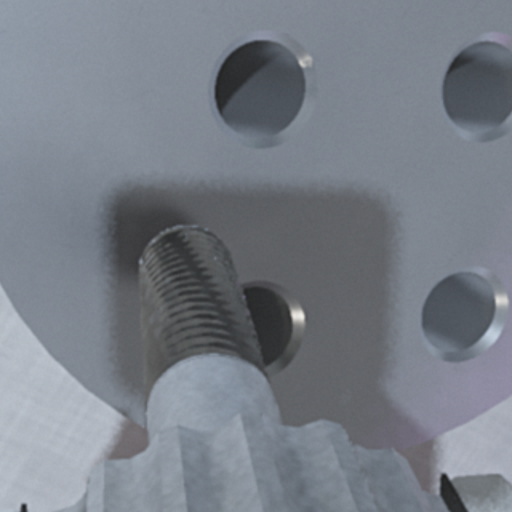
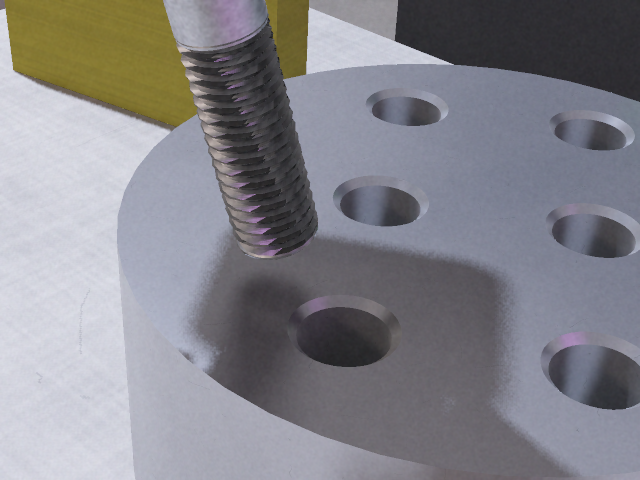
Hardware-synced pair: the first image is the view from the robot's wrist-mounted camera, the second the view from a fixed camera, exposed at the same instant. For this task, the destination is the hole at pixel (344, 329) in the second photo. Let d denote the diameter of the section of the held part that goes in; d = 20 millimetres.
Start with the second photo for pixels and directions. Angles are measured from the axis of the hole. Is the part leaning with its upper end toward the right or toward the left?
Its upper end is leaning toward the left.
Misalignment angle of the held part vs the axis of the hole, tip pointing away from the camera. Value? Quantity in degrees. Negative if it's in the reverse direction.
5
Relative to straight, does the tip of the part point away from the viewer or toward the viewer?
away
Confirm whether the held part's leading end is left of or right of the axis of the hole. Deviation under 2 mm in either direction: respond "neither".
Left
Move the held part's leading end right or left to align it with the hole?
Right
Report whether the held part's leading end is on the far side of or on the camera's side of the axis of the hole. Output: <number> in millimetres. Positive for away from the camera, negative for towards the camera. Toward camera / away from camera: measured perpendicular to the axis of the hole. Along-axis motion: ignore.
22
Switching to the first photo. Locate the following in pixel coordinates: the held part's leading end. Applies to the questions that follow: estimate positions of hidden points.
[185, 267]
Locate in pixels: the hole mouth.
[254, 332]
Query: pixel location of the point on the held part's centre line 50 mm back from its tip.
[208, 395]
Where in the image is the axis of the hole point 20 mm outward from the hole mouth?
[288, 365]
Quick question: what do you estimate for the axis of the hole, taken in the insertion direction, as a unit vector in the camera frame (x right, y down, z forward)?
[-0.26, -0.25, 0.93]
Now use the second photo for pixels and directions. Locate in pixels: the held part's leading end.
[278, 234]
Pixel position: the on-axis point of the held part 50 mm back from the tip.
[226, 44]
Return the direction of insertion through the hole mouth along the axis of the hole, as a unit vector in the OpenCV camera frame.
[-0.04, 0.83, 0.56]
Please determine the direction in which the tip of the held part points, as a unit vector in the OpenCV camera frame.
[0.19, 0.77, 0.62]
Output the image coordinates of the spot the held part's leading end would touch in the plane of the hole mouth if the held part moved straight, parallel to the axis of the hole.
[277, 266]
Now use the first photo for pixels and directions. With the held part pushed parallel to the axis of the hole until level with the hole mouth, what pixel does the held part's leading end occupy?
[173, 256]
